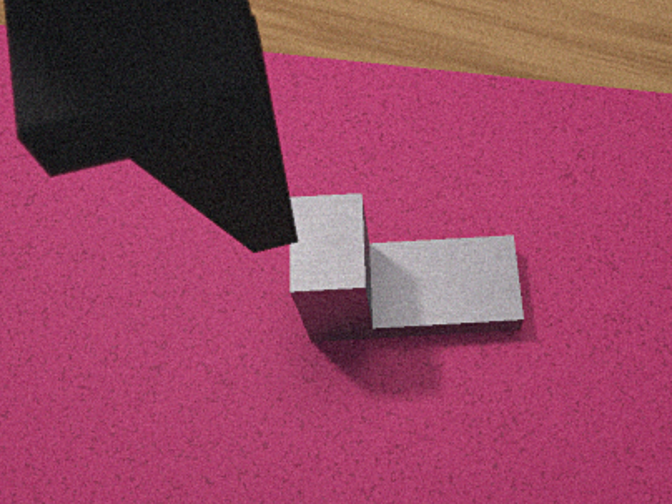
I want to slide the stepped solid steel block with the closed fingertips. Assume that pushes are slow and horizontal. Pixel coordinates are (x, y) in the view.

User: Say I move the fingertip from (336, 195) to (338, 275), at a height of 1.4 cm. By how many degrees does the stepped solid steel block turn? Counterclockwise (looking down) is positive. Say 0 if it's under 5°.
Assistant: 31

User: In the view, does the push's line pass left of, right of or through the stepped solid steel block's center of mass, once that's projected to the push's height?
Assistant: Left of it

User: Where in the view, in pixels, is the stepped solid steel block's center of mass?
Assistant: (374, 277)

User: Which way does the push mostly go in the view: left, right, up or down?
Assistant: down
